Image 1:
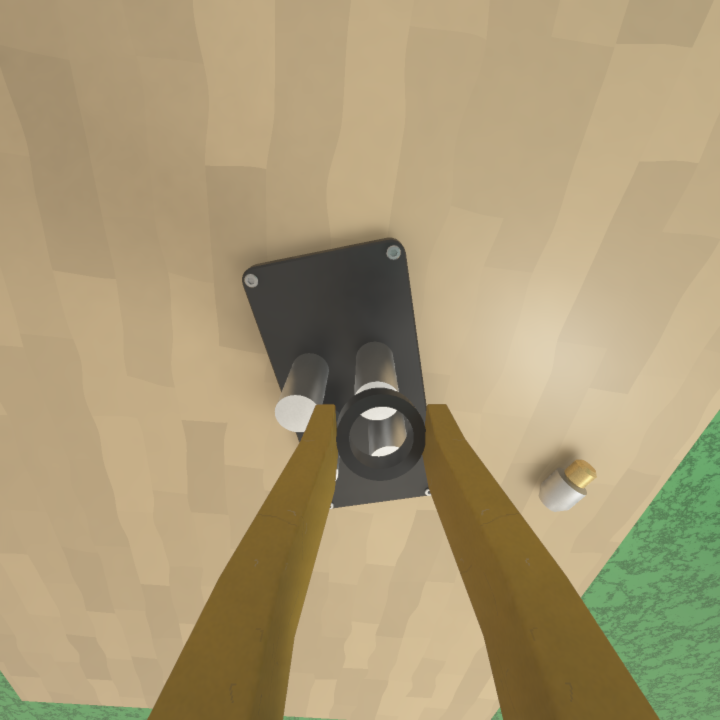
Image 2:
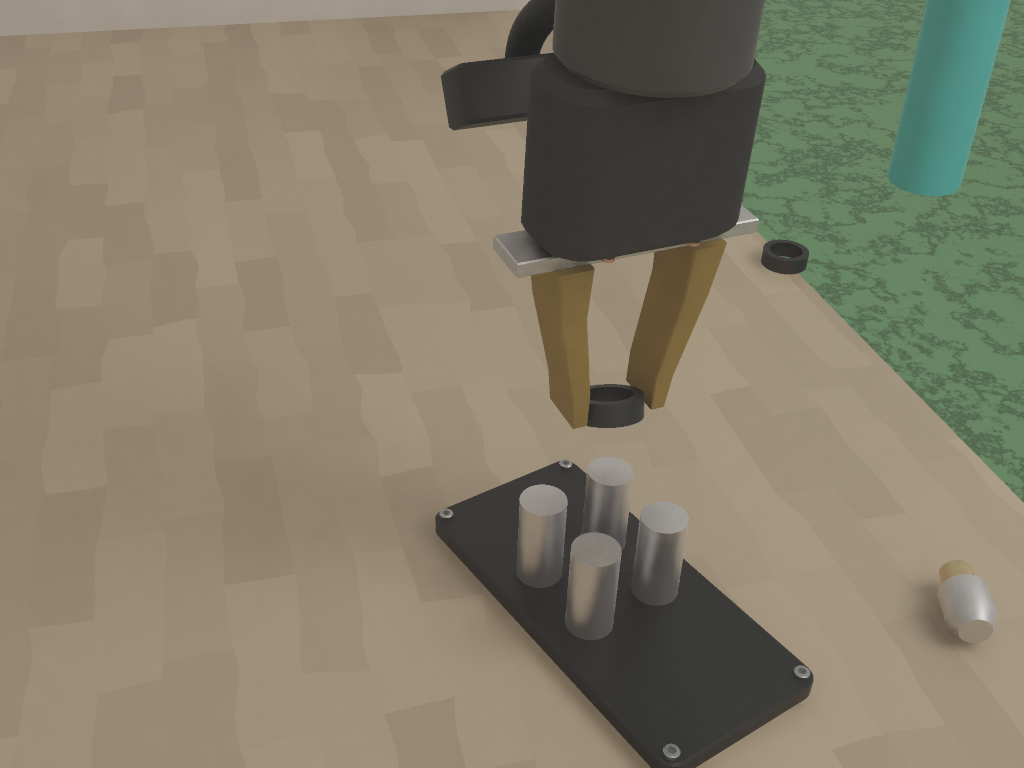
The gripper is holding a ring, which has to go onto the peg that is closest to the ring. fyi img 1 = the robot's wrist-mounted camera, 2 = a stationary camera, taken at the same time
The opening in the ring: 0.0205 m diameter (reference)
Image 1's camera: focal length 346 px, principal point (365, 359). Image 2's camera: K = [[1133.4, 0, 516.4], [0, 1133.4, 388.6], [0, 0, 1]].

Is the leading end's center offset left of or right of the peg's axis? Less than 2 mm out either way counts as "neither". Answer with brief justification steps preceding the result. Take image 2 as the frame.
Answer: Leading end at (608, 417), peg at (610, 471)
Gap along the axis ≈ 23.9 mm
Pushed straight on, it lands at (604, 463)
Its miss has a component of 7.1 px left
Scale that way ≈ 2.44 px/mm
Offset = 7.1 / 2.44 = 2.9 mm
So: Left
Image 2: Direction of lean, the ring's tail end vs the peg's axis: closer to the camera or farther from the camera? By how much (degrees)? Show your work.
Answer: If it were straight, the ring would be seen about 54° from end-on
It's seen about 72° from end-on
Its tail end leans 72 - 54 = 18° farther from the camera, so its leading end points closer to the camera
So: 18° farther
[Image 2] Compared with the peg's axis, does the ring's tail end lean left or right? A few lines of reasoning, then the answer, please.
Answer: Leading end at (608, 417)
10 mm back along its center line: (608, 393)
If it were straight, that would be at (610, 396)
The difference has a component of 2.9 px left
At about 2.52 px/mm, that's 2.9 / 2.52 = 1.2 mm
Its tail end leans asin(1.2 / 10) = 7° that way, so its leading end points right
So: Left
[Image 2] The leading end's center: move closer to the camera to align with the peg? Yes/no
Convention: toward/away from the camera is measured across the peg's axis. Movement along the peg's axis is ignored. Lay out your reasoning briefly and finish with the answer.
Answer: Image 2: leading end at (608, 417), peg at (610, 471)
Image 1: leading end at (378, 427), peg at (376, 401)
Let g be the gap along the axis, d the offset away from image 2's camera, and s the offset to the right in image 2
s ≈ -2.9 mm
In image 2 it looks 21.4 mm out along the axis: 0.78 g + 0.62 d = 21.4
In image 1 it looks 9.0 mm out along the axis: 0.56 g - 0.68 d + 0.47 s = 9.0
Solving: g = 23.9 mm, d = 4.4 mm
So: Yes
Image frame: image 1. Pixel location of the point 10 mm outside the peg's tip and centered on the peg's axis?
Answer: (377, 416)
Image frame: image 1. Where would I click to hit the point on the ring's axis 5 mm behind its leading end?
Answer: (380, 433)
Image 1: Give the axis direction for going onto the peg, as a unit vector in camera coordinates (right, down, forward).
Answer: [0.00, -0.46, 0.89]
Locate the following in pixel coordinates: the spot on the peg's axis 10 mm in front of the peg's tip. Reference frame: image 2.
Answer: (612, 451)
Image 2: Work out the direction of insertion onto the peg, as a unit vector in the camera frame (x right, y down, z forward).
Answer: [-0.03, 0.82, 0.57]
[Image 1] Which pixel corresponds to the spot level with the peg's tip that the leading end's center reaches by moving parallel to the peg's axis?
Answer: (376, 390)
